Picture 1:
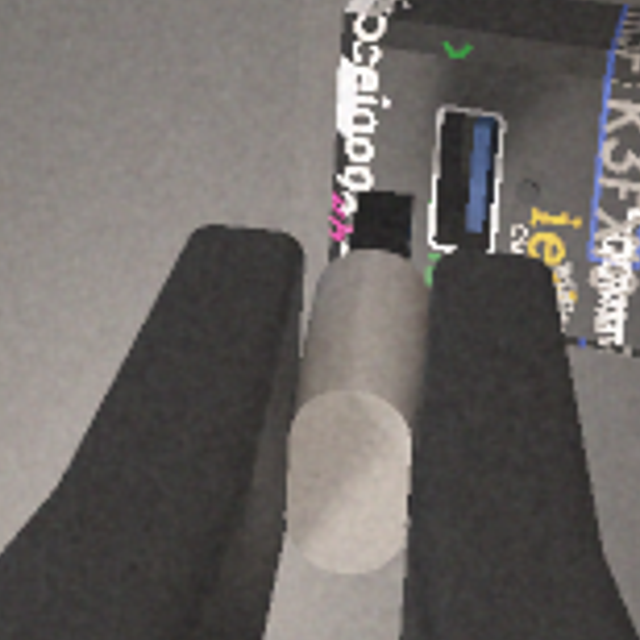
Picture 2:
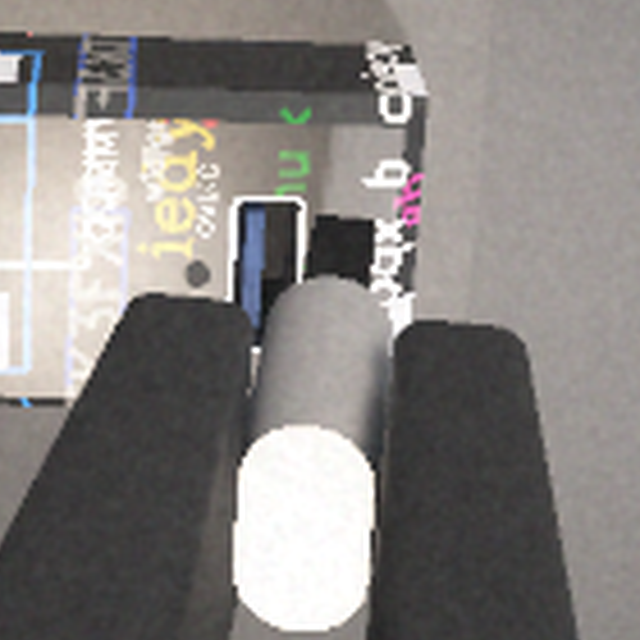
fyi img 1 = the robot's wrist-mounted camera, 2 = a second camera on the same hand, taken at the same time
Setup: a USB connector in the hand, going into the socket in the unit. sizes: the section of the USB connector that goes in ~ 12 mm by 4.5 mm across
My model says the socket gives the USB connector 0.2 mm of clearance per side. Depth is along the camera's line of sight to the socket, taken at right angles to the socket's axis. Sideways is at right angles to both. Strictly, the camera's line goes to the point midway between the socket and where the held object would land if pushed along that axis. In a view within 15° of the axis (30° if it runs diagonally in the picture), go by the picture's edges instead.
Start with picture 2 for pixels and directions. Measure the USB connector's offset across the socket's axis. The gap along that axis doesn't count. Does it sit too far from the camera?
No.
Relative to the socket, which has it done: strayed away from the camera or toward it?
toward
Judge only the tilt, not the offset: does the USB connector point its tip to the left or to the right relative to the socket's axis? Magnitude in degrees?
Right, 9°
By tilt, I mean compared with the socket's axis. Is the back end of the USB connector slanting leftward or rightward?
It slants leftward.
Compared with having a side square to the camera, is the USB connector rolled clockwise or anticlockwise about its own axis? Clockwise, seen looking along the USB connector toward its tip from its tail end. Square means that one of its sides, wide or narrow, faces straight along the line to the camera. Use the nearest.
Anticlockwise
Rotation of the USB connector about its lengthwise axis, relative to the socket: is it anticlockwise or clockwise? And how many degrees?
0°
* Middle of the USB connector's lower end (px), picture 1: [382, 258]
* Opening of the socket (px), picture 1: [466, 181]
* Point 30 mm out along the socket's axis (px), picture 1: [384, 366]
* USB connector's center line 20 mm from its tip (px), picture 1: [361, 395]
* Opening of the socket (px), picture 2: [265, 274]
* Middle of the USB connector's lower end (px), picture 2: [340, 291]
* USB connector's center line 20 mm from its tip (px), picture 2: [317, 437]
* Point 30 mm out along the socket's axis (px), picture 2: [288, 492]
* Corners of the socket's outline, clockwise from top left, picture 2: [237, 199], [301, 201], [292, 348], [229, 346]
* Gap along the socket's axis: 9 mm
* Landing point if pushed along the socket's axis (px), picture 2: [330, 236]
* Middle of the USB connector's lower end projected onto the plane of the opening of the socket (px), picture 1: [407, 208]
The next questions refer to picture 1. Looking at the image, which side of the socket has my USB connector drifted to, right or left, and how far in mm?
Left, 4 mm
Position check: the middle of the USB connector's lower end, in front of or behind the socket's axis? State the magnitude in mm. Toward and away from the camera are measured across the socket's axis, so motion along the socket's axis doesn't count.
Behind, 5 mm
